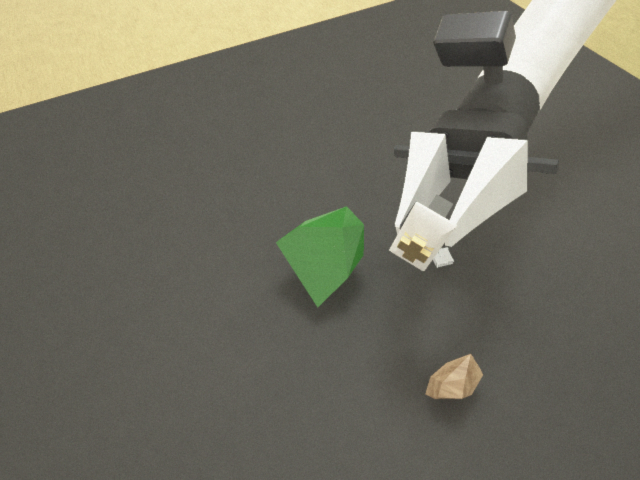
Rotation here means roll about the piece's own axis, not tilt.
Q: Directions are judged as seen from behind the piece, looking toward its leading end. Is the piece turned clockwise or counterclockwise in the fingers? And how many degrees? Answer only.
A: Counterclockwise, 29°
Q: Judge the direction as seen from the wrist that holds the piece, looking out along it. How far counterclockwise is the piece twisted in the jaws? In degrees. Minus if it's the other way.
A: 29
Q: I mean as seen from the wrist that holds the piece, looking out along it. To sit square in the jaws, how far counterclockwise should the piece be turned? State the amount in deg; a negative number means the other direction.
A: -29
